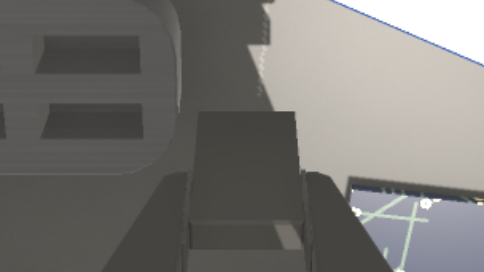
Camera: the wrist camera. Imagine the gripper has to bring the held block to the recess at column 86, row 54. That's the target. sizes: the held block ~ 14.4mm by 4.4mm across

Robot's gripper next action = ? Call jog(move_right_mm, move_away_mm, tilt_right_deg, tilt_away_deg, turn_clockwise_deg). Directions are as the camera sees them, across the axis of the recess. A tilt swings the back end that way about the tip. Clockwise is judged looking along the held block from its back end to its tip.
jog(-25.7, -3.6, 0, 0, 0)
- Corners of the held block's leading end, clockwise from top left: [198, 110], [294, 110], [294, 135], [198, 135]
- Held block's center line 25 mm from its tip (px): [246, 225]
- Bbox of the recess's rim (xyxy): [31, 36, 140, 73]
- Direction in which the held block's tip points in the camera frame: [0.00, -0.35, 0.94]
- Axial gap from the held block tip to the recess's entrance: 7.3 mm
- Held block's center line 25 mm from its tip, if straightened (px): [246, 225]
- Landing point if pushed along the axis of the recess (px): [246, 99]
